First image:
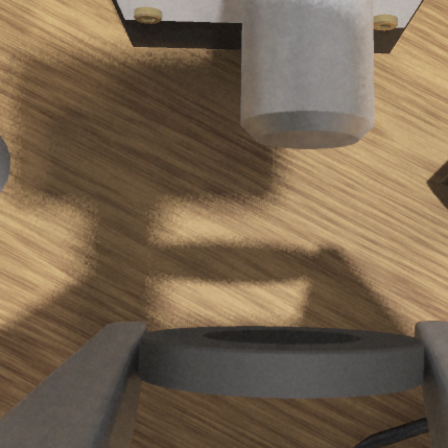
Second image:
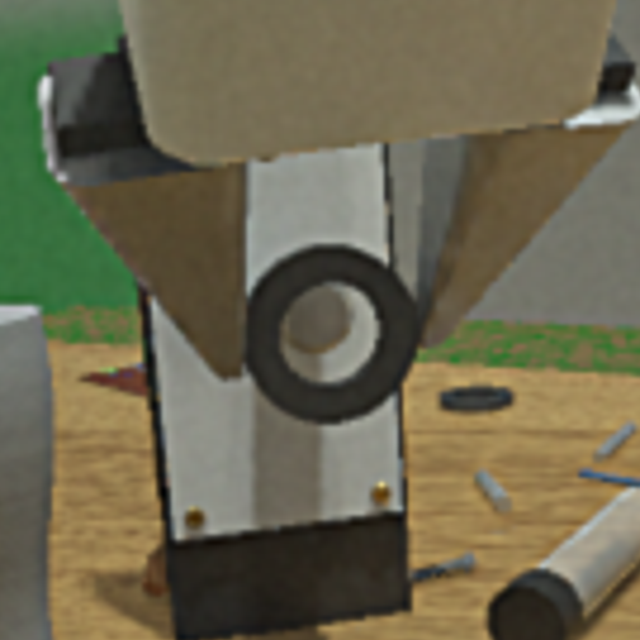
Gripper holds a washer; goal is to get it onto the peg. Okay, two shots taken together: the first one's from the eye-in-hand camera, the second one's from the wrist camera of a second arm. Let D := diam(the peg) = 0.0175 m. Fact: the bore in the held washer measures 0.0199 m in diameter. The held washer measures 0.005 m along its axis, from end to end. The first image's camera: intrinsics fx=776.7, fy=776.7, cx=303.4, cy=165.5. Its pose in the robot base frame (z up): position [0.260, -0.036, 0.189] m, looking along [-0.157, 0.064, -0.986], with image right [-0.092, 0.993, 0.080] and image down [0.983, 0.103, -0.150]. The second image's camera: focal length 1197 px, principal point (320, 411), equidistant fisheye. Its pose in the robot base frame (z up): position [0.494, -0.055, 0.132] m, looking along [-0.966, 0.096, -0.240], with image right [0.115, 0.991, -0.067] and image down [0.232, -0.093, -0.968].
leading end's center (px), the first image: (282, 336)
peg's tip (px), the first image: (307, 140)
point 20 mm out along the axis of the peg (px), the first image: (307, 295)
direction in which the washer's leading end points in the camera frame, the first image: [0.02, -0.99, 0.13]
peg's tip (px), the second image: (317, 316)
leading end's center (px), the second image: (327, 331)
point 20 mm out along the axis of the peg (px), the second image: (337, 330)
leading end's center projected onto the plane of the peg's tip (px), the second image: (303, 313)
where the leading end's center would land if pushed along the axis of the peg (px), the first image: (283, 138)

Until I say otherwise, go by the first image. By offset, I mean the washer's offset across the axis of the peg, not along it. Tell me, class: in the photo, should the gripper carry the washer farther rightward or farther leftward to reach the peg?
It should carry it farther rightward.

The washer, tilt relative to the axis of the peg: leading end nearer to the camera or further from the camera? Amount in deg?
nearer, 1°

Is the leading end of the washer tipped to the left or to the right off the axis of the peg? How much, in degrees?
right, 1°

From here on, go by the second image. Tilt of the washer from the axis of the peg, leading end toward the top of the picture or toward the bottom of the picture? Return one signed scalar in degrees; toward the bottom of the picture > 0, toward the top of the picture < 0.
-1

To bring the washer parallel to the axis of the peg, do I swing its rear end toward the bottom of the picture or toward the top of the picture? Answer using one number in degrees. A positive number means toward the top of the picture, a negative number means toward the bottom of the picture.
1
